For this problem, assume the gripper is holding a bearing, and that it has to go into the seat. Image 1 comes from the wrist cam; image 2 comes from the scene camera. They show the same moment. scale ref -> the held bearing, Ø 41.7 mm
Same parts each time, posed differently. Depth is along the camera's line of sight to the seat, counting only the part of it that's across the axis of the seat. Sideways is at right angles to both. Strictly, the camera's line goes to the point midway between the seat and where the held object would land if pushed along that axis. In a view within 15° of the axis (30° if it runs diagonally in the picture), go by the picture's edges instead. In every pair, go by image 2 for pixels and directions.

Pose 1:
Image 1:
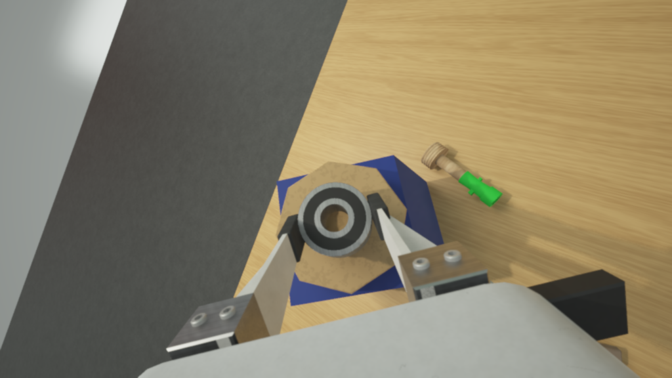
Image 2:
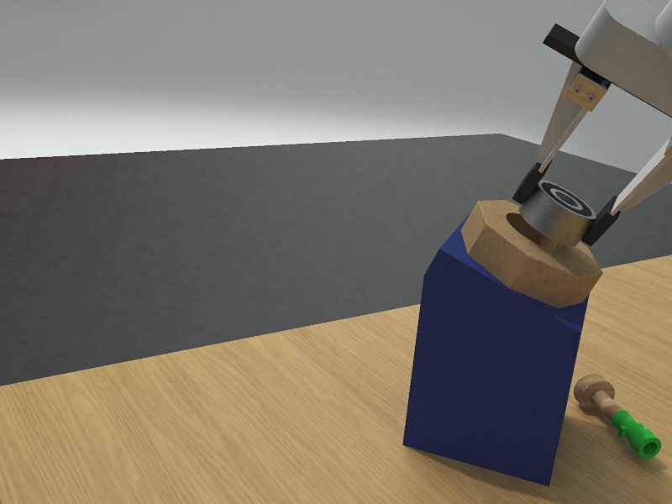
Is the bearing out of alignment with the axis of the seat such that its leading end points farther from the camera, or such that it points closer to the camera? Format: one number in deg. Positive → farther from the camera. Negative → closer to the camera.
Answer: +0.1
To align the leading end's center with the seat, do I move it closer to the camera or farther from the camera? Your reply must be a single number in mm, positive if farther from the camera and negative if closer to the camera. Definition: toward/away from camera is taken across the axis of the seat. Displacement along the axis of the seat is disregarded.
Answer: +5.5
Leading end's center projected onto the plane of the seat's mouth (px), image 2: (540, 237)

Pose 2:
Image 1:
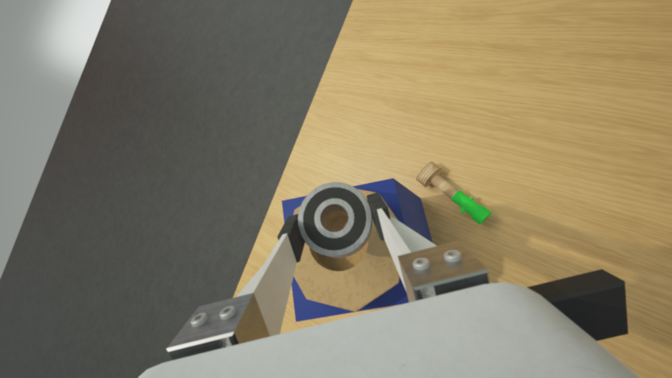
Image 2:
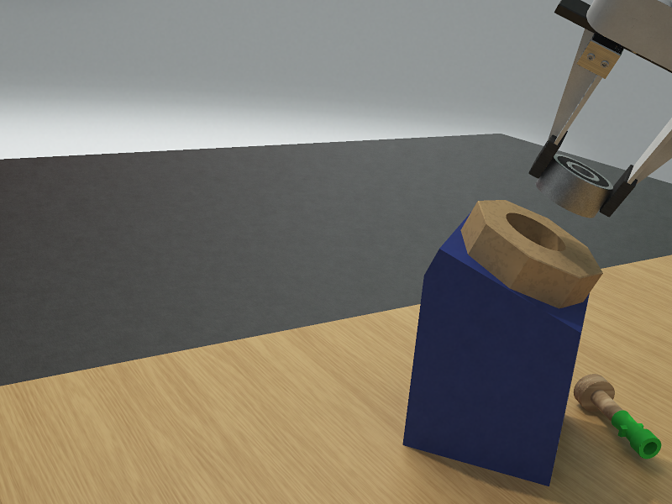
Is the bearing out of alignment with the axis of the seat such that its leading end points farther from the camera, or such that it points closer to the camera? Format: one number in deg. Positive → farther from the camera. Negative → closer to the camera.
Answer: 0.0
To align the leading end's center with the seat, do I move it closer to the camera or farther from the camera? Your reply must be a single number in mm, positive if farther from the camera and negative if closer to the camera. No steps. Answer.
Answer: -7.0
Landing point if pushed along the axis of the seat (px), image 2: (544, 232)

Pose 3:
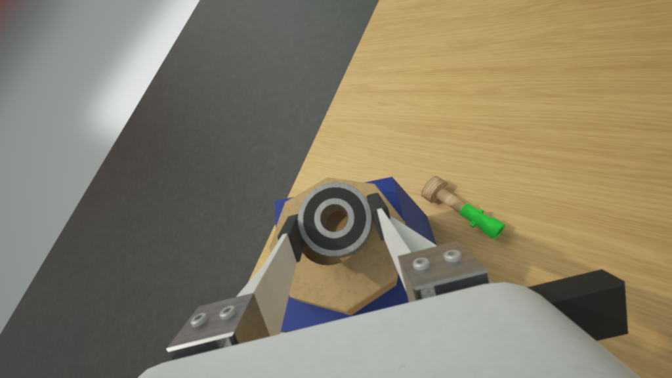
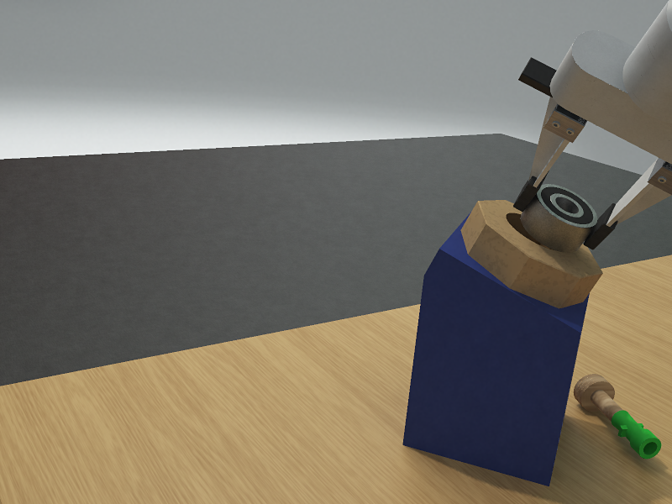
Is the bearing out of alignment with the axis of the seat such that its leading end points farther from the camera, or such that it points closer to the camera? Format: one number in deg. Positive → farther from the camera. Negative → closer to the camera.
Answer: +12.4
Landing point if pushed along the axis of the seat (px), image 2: (546, 236)

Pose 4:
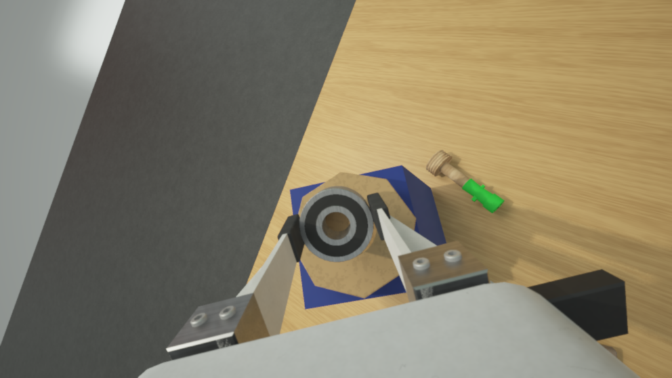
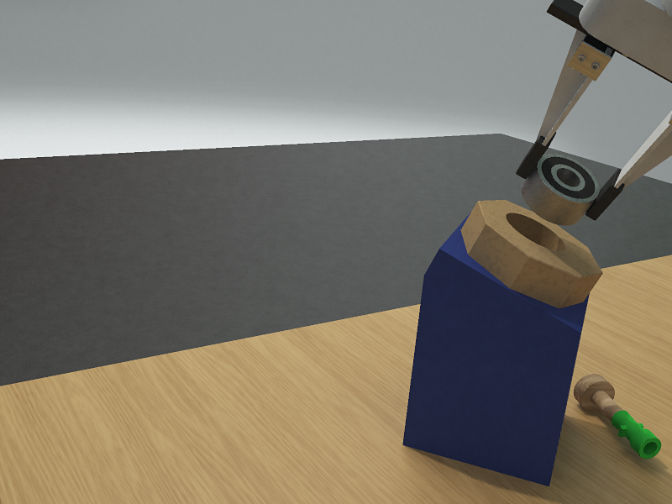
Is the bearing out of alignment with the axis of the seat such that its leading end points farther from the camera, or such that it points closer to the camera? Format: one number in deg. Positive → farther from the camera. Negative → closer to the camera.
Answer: +20.8
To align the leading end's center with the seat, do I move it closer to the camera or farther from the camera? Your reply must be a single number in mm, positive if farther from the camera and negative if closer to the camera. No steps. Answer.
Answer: -2.3
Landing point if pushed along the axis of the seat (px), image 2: (533, 229)

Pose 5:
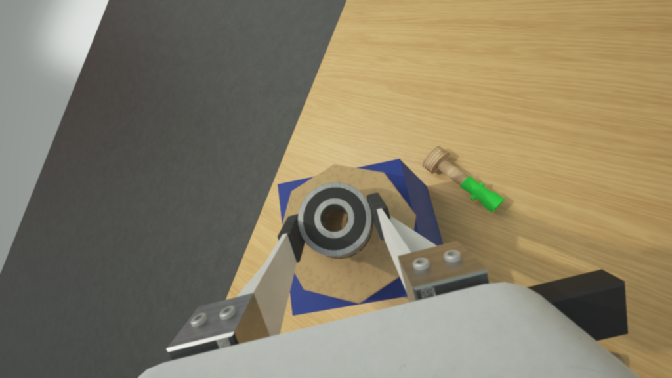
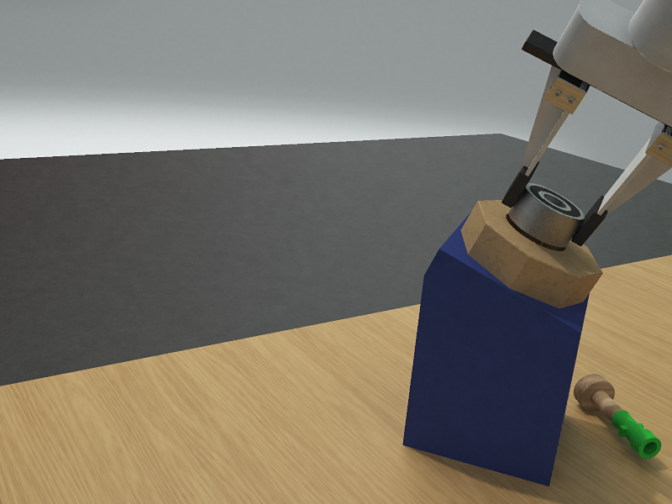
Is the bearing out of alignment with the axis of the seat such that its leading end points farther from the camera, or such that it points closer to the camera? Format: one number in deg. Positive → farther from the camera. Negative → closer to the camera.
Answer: 0.0
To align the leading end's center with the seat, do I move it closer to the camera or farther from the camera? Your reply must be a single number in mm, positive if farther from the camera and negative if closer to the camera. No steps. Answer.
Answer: 0.0
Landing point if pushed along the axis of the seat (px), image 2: (535, 231)

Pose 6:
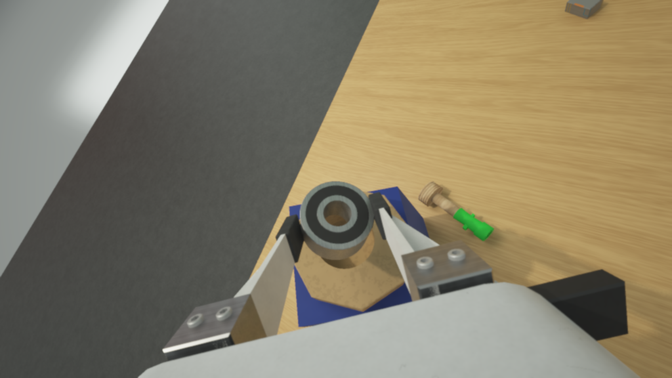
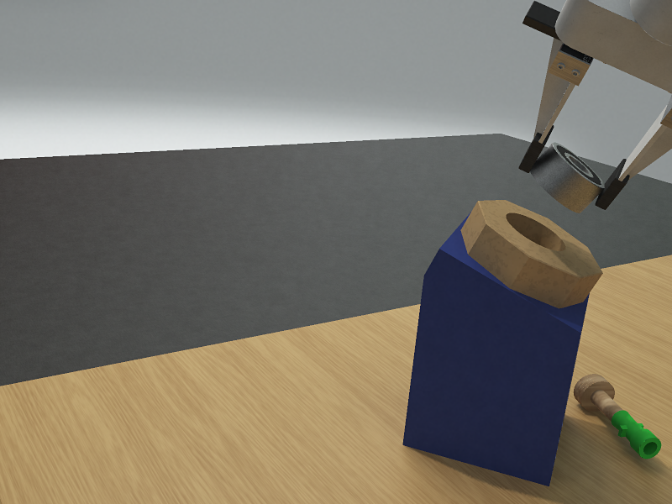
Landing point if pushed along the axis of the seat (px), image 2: (531, 228)
